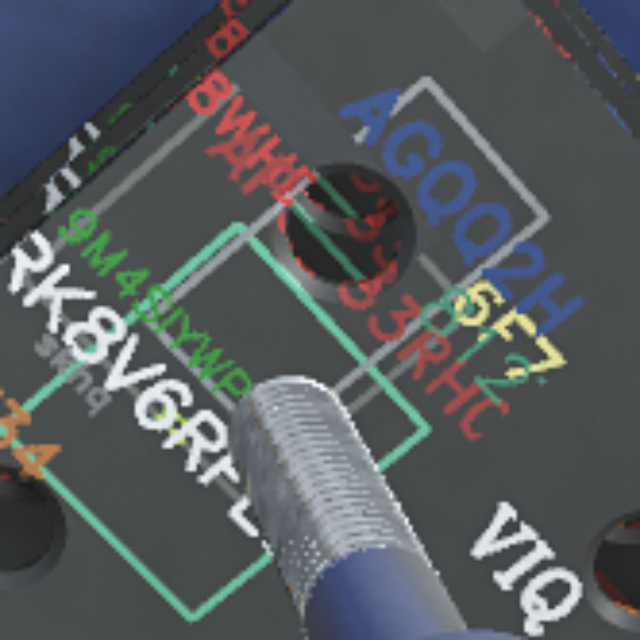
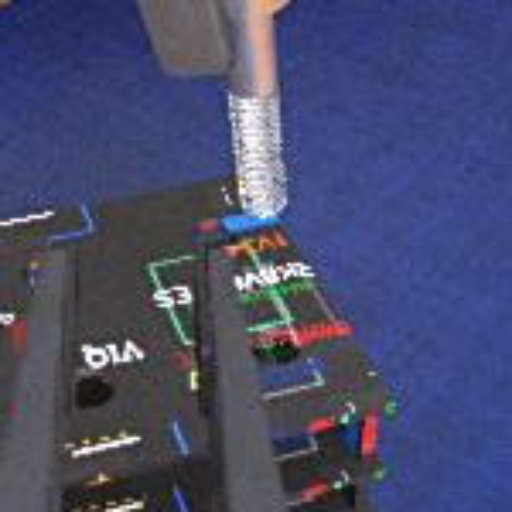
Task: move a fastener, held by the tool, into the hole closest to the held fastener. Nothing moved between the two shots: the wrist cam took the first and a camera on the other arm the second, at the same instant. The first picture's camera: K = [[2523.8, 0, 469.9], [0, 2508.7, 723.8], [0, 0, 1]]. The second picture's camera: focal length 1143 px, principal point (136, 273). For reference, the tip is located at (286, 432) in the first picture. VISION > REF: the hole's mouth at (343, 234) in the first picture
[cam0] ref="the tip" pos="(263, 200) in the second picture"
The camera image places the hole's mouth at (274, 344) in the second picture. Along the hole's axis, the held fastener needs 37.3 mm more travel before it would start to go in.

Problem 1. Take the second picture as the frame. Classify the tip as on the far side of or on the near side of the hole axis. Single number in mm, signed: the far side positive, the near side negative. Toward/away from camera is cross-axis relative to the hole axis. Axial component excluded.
4.7

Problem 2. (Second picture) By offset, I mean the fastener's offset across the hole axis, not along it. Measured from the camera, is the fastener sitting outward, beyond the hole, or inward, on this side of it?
Outward

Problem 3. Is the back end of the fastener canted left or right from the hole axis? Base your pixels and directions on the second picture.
left

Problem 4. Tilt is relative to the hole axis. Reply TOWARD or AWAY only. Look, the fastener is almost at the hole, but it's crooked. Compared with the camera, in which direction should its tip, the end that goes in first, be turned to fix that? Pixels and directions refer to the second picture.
TOWARD
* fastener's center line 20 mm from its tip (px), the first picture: (336, 532)
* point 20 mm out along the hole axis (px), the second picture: (277, 278)
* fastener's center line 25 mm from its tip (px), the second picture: (255, 115)
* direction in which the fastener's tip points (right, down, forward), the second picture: [0.15, 0.62, 0.77]
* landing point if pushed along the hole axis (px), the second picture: (259, 330)
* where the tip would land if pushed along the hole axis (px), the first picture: (308, 286)
